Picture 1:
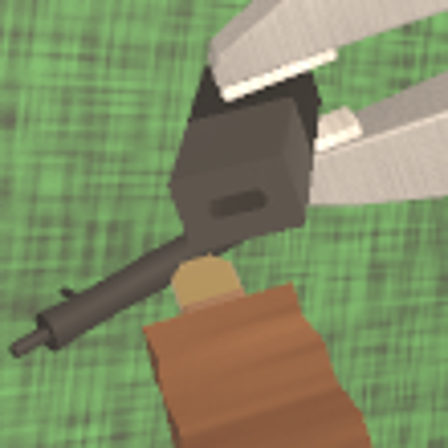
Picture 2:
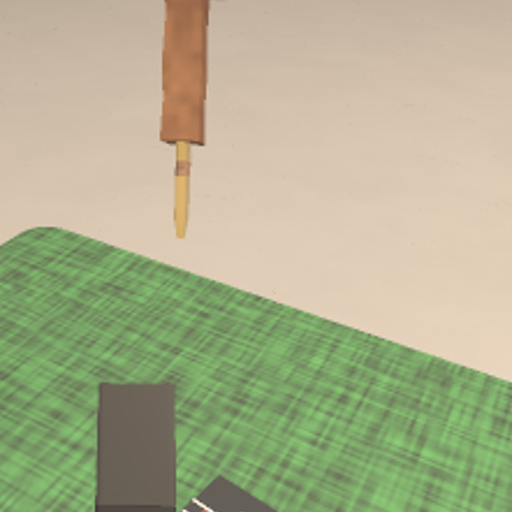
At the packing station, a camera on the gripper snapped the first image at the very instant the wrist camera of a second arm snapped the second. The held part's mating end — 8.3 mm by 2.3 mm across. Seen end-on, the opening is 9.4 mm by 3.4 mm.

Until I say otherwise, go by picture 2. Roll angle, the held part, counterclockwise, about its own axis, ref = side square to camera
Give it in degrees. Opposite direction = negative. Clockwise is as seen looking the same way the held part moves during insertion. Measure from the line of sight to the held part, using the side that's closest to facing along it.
-5
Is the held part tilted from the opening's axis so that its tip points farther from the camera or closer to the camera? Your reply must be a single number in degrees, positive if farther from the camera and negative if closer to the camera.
+20
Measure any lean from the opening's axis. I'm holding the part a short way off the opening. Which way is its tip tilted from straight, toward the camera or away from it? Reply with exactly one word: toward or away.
away
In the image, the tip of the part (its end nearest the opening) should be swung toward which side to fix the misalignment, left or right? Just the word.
right
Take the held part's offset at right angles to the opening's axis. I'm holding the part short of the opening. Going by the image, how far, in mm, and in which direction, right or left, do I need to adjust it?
8.1 mm, left
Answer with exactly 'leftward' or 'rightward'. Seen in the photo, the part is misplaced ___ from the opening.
rightward
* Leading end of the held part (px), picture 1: (197, 263)
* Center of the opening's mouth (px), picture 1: (236, 204)
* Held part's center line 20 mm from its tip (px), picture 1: (227, 338)
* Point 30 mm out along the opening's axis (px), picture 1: (211, 323)
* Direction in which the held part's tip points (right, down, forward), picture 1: [-0.27, -0.19, 0.95]
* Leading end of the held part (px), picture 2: (181, 237)
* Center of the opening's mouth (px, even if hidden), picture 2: (136, 388)
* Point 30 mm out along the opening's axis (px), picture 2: (138, 226)
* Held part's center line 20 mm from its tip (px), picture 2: (184, 132)
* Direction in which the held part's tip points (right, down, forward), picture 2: [-0.03, 1.00, 0.01]
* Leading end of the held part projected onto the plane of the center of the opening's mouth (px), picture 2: (182, 388)
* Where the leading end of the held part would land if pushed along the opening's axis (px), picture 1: (223, 158)
